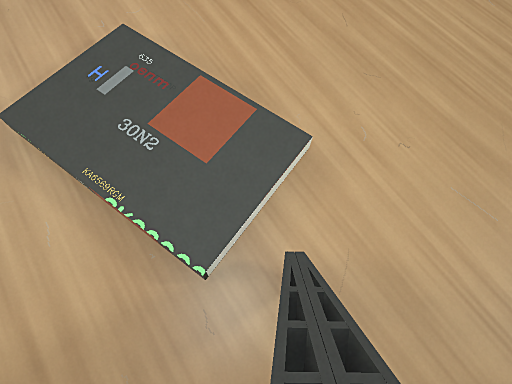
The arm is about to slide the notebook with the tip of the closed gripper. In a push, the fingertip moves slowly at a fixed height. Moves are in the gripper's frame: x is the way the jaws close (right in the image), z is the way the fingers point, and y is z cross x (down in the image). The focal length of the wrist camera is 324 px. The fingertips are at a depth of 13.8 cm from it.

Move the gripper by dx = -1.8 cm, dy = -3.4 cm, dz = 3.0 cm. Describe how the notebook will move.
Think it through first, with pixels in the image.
The push goes from [293, 267] to [253, 173].
In the image, it goes mostly up.
The center of mass is at [158, 132].
The push's line passes right of the center of mass.
Pushing up, right of the center of mass, turns it counterclockwise.
Answer: It slides, and turns counterclockwise by about 10° (seen from above).

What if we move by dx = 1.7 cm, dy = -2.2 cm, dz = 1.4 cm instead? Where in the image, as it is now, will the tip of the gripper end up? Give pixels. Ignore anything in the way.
[329, 208]
